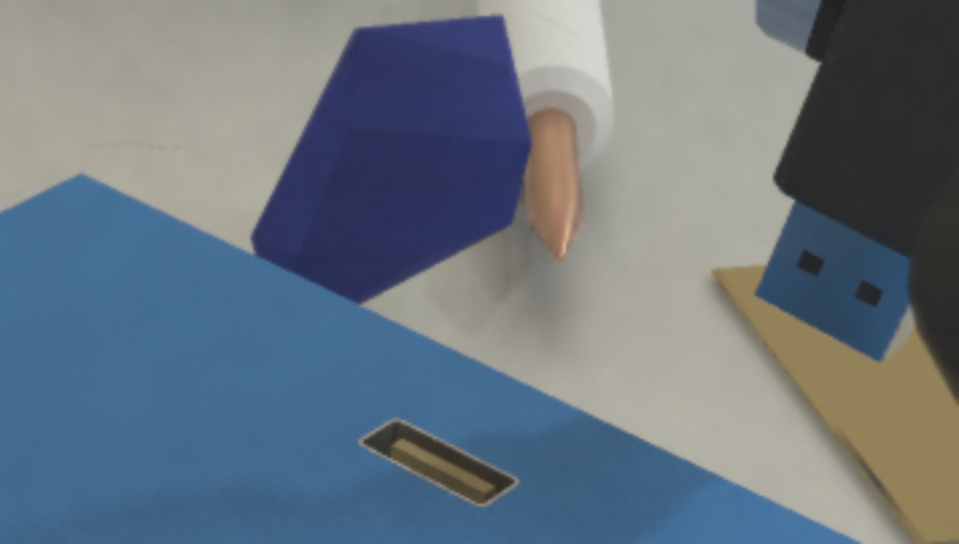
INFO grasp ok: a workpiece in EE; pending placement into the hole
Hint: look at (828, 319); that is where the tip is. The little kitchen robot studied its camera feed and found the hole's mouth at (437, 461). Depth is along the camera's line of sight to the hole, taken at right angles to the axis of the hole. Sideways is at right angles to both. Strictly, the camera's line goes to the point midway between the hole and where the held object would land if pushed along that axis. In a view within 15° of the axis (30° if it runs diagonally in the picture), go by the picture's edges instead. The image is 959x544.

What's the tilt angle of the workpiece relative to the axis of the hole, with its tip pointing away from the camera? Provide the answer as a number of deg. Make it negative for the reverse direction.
+7
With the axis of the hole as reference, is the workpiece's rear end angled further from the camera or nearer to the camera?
nearer
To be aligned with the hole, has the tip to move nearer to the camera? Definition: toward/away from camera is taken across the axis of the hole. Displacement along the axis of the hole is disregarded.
yes
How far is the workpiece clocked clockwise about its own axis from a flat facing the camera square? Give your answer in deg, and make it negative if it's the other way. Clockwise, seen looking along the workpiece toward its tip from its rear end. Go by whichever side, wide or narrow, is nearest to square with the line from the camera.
+14
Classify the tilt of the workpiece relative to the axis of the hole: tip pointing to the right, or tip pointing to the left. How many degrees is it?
left, 6°
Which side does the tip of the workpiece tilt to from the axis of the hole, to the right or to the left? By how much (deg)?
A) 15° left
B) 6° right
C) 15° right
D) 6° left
D
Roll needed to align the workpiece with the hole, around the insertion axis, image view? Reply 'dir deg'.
cw 4
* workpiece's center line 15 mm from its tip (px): (895, 174)
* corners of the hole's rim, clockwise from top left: (359, 442), (396, 420), (517, 481), (481, 505)
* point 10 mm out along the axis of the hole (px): (455, 360)
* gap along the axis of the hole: 7 mm
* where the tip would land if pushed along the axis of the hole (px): (807, 390)
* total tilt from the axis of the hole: 10°
